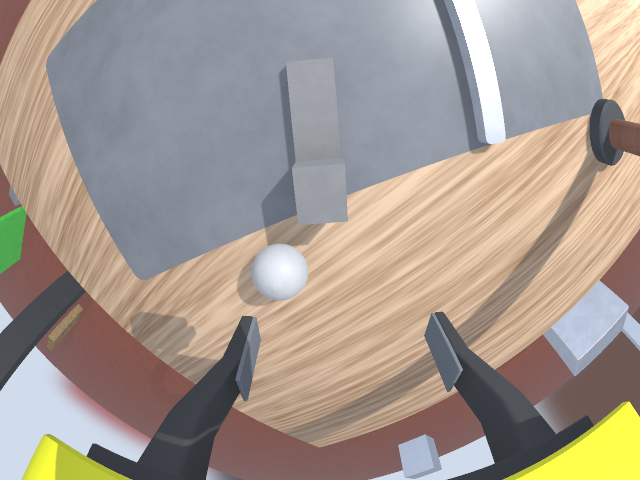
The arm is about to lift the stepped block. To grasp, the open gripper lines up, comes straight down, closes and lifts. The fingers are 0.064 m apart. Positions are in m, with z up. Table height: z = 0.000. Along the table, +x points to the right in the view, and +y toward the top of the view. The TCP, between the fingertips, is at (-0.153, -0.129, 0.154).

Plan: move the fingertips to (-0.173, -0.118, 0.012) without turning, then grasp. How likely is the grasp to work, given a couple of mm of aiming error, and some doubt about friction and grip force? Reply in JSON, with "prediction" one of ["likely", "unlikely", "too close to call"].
{"prediction": "too close to call"}

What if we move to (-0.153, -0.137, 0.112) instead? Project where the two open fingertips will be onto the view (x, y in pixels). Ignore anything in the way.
(275, 283) and (398, 281)

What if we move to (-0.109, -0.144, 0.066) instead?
(351, 253) and (437, 252)

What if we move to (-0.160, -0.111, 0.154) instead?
(233, 286) and (423, 285)

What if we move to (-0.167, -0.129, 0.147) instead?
(230, 314) and (391, 315)
